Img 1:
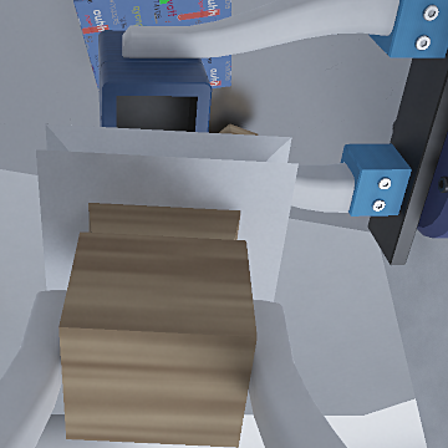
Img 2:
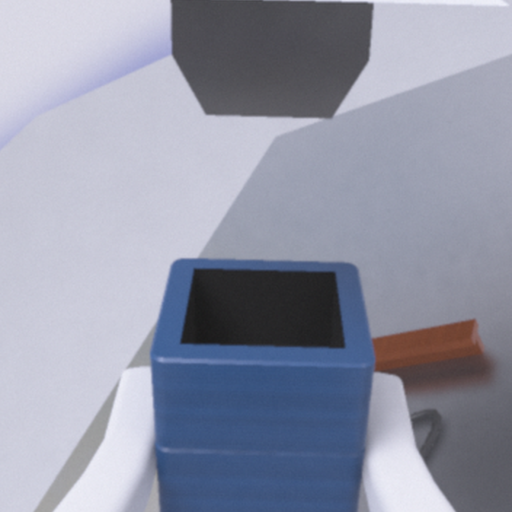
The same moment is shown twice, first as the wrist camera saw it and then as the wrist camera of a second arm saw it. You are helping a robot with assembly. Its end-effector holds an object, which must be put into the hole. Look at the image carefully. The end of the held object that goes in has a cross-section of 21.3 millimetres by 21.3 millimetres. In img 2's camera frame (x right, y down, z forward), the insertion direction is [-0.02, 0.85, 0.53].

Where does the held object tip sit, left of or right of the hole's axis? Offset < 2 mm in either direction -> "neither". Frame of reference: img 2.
neither

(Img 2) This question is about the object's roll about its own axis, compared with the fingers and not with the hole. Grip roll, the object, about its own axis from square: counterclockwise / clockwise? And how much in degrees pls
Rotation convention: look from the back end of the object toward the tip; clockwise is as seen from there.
0.0 deg

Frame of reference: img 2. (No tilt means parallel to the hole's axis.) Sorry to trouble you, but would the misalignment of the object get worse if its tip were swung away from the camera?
No

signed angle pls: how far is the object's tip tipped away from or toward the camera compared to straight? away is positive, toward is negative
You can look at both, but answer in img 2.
-7.2°

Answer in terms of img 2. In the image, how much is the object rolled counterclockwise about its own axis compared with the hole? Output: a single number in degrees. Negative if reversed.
0.0
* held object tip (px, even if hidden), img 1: (166, 185)
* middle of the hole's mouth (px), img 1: (155, 133)
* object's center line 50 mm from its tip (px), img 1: (158, 320)
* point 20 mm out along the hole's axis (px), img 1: (162, 169)
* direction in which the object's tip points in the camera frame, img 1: [0.02, -0.62, 0.78]
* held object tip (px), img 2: (269, 106)
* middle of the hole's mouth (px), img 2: (263, 305)
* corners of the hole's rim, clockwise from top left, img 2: (193, 267), (335, 271), (345, 348), (179, 344)
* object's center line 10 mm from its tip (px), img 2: (271, 19)
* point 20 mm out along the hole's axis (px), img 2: (267, 169)
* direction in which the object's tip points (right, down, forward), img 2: [-0.03, 0.91, 0.42]
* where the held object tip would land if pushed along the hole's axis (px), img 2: (263, 305)
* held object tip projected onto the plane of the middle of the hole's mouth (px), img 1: (155, 133)

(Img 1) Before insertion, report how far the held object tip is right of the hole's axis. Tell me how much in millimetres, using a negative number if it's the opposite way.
0.0
